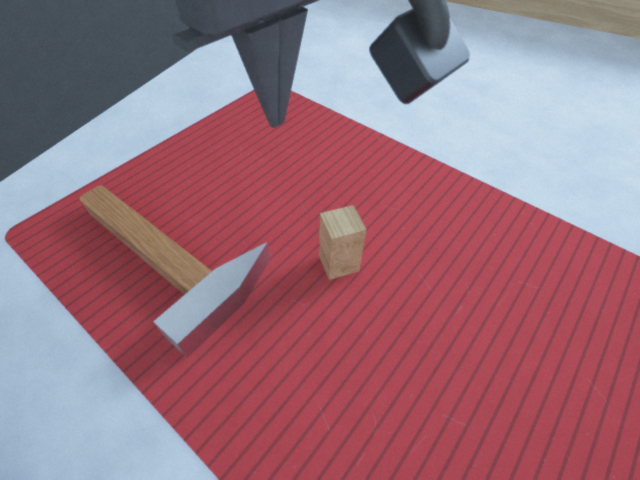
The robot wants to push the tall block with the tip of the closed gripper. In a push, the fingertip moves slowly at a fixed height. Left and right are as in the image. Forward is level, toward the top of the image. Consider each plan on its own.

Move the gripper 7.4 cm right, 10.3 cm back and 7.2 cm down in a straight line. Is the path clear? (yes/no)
no

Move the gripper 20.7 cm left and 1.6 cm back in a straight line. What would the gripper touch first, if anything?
Nothing

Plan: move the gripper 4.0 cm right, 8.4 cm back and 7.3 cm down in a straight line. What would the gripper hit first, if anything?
The tall block
